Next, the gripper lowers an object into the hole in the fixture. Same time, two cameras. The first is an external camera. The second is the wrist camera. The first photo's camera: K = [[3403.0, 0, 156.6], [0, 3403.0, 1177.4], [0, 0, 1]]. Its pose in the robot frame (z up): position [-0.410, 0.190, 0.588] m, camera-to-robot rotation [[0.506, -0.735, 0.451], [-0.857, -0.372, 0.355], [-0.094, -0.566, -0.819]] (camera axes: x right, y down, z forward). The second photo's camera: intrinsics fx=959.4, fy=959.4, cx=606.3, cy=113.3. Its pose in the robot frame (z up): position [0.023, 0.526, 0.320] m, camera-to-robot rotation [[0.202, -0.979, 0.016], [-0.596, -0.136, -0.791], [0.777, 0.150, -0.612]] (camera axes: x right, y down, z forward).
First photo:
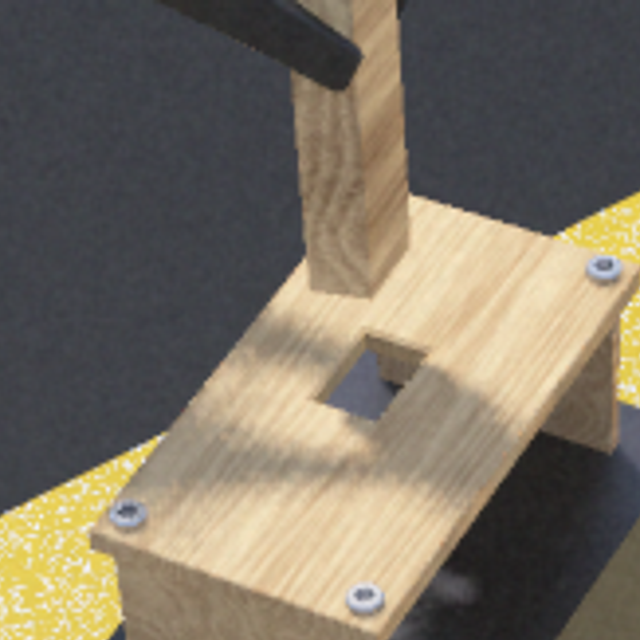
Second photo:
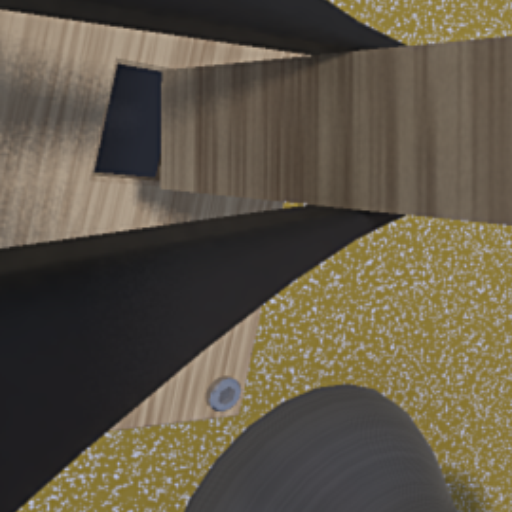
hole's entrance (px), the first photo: (370, 373)
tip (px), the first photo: (360, 268)
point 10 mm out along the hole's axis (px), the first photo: (368, 332)
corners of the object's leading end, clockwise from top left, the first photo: (349, 237), (411, 245), (372, 299), (309, 291)
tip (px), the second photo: (198, 129)
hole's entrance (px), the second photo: (144, 124)
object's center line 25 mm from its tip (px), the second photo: (273, 129)
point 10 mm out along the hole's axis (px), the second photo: (172, 133)
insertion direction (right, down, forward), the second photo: [-0.78, -0.15, 0.61]
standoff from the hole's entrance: 22.3 mm
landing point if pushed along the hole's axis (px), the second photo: (135, 109)
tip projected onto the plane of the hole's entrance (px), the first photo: (365, 361)
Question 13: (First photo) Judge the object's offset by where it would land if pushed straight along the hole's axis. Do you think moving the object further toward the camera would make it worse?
No
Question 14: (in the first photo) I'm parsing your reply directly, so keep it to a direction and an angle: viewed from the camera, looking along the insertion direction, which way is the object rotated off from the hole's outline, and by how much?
counterclockwise 7°
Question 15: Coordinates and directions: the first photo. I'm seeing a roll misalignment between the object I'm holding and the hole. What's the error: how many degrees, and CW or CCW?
7° CCW
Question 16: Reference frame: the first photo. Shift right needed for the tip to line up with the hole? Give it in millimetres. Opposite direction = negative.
+0.7
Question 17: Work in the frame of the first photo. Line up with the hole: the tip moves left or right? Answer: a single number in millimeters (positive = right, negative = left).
+0.7
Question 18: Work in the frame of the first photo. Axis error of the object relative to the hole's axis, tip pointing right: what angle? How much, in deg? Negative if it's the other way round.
+1
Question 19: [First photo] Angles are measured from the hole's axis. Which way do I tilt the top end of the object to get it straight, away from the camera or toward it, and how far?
Toward the camera, 10 degrees
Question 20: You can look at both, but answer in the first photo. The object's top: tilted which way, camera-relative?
Away from the camera.
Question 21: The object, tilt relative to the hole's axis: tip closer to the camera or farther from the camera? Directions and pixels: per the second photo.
farther
